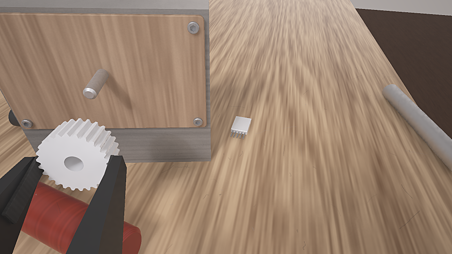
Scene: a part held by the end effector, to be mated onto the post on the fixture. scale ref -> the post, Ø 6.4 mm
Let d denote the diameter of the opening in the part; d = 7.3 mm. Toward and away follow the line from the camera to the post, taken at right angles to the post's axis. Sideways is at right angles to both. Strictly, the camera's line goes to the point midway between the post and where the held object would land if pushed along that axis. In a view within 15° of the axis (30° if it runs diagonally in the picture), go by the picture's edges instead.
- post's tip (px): (89, 94)
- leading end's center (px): (86, 146)
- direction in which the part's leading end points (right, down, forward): [-0.06, -0.48, 0.88]
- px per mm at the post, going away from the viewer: 1.6
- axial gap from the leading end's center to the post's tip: 25.6 mm
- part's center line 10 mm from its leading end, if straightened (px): (77, 163)
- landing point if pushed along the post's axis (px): (104, 112)

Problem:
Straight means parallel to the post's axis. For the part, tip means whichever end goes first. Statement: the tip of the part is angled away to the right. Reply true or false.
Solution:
true

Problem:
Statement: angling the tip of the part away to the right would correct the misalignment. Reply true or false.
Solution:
false

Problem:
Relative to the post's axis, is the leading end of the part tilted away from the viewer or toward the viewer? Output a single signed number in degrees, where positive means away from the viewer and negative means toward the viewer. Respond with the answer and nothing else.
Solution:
8

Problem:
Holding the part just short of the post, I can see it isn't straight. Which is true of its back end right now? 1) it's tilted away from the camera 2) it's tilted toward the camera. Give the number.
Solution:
2

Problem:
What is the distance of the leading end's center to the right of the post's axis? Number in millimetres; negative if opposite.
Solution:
10.1

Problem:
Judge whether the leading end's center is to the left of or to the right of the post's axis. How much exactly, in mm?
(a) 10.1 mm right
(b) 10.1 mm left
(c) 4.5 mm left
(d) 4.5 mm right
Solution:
a

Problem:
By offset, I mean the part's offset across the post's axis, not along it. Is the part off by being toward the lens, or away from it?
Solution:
Away from the lens, 5.8 mm.
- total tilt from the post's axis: 10°
